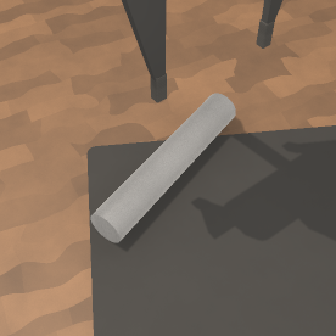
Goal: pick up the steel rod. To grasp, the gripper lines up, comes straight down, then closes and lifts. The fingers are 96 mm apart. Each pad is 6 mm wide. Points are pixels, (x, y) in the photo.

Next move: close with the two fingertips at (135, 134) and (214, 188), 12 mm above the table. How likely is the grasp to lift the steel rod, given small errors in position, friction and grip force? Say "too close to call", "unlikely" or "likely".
likely
